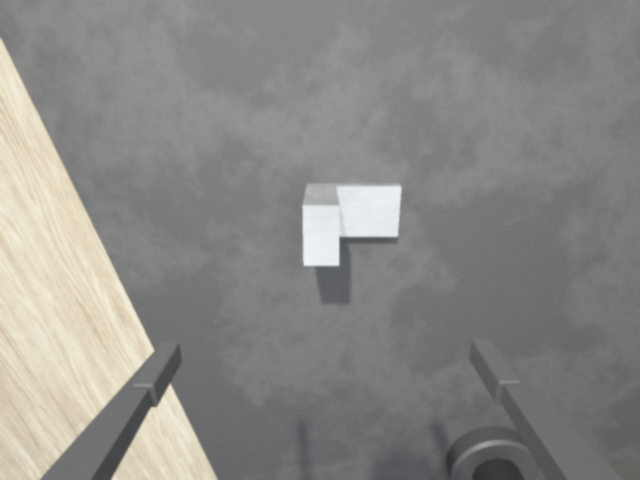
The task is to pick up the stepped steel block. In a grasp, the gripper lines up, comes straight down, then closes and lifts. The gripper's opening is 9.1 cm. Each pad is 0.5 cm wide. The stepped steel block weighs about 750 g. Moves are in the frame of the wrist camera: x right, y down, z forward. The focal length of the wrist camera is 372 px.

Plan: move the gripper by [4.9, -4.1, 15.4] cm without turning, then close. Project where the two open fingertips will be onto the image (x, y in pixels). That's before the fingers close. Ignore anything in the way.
[327, 232] and [452, 231]

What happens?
A finger hits the stepped steel block on the way in.
